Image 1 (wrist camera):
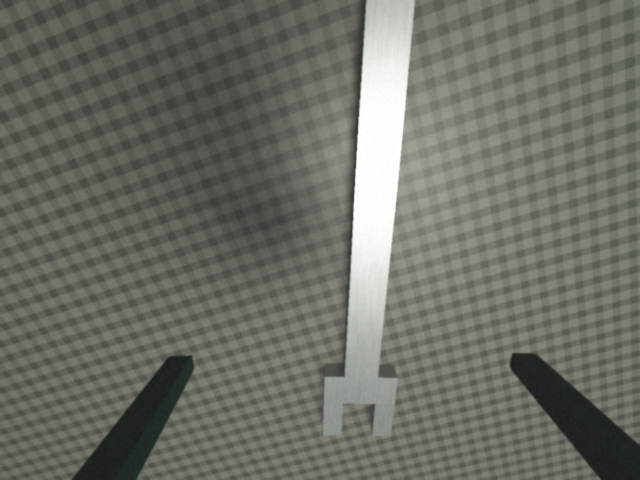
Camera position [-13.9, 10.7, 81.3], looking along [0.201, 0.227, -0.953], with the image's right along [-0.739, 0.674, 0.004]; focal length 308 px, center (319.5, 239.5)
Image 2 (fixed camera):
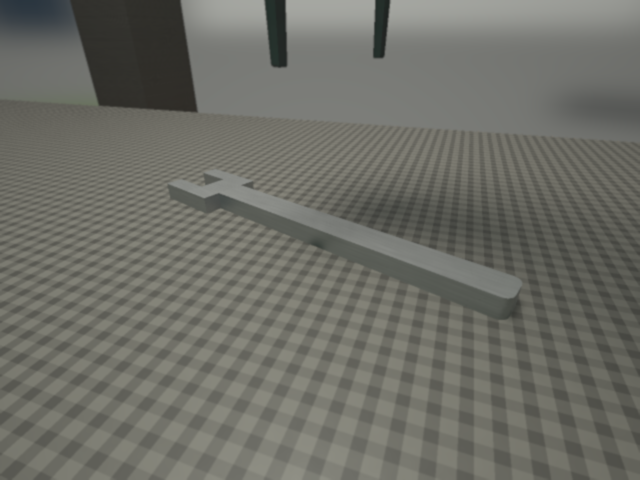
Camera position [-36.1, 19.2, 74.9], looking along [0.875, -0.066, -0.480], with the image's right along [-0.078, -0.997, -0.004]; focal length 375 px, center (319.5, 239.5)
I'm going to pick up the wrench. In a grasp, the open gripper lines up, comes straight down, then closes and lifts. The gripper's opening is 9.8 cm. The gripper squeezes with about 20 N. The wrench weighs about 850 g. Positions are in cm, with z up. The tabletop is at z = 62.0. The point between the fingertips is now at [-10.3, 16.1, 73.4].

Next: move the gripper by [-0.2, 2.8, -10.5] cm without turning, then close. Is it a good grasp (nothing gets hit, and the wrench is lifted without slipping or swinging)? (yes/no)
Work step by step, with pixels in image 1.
Open fingertips: [291, 276] and [441, 275]
Their height above the table: 0.9 cm
Way in: clear.
The fingers overlap it by 0.5 cm from their tips.
Width at the pads: 2.3 cm
Once gripped, the pads press on it head-on.
Weight: about 850 g
Center of mass: [367, 277], 0.2 cm horizontally from the middle of where it's gripped
The pads can hold that.
Answer: yes

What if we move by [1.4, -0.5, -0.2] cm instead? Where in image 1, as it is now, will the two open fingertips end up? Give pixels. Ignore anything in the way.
[155, 373] and [460, 371]

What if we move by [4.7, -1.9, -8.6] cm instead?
[173, 287] and [339, 286]

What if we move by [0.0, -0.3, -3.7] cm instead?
[222, 298] and [455, 297]

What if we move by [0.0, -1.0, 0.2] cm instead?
[164, 343] and [495, 341]

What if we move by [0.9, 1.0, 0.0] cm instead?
[199, 395] and [504, 393]

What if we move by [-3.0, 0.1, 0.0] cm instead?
[264, 305] and [602, 303]
